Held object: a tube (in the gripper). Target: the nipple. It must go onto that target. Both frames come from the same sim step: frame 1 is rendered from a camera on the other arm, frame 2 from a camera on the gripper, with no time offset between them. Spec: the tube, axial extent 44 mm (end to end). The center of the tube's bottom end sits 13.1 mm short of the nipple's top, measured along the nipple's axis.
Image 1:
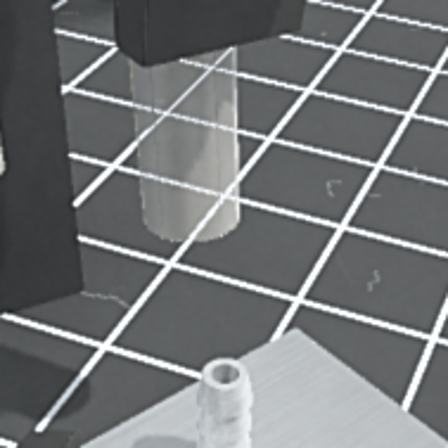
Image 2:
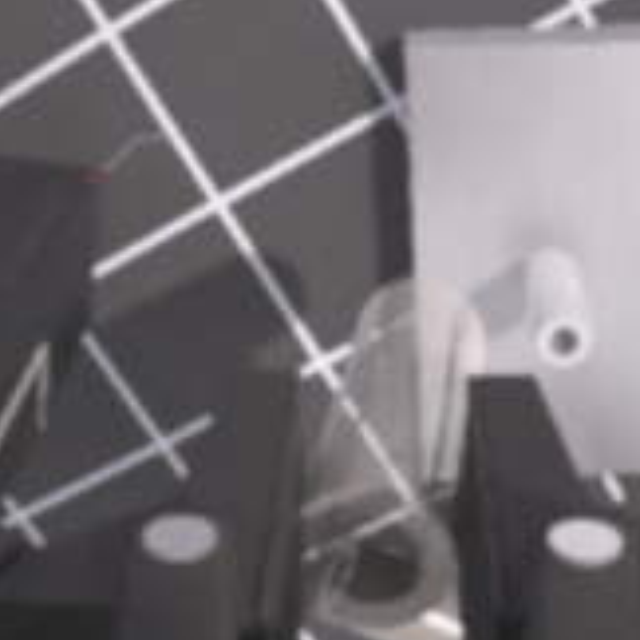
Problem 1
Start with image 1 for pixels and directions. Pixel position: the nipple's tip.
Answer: [225, 373]
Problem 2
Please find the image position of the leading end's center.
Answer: [191, 219]
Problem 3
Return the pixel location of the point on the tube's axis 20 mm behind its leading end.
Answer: [183, 81]
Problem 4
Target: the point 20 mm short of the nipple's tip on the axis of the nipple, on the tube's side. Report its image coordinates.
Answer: [227, 256]
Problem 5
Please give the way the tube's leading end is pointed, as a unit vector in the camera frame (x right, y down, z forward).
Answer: [-0.02, 0.78, 0.62]
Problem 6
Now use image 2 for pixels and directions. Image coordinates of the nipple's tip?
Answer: [563, 341]
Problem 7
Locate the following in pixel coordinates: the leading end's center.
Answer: [421, 335]
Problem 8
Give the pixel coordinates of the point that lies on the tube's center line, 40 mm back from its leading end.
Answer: [376, 536]
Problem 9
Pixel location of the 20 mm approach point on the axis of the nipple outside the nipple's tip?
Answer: [584, 424]
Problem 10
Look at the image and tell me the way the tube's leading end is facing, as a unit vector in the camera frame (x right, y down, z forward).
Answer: [0.14, -0.38, 0.91]
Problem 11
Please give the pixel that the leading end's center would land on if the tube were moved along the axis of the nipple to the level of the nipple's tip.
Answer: [419, 287]
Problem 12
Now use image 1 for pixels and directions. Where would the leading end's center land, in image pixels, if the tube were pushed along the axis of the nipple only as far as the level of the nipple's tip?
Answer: [192, 291]
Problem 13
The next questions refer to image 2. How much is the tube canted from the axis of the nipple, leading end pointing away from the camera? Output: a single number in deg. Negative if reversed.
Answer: +2.4
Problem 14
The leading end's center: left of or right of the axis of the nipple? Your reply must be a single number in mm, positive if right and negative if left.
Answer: -15.9
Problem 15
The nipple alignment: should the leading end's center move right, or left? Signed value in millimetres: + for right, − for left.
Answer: +15.9
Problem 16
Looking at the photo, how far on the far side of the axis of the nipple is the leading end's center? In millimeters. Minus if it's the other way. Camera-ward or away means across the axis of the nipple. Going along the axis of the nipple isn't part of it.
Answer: -9.7
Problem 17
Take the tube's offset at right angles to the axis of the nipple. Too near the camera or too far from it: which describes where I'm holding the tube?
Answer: Too near the camera.
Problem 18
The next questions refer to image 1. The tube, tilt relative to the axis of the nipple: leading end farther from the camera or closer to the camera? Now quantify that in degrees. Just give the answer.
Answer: Closer, 5.6 degrees
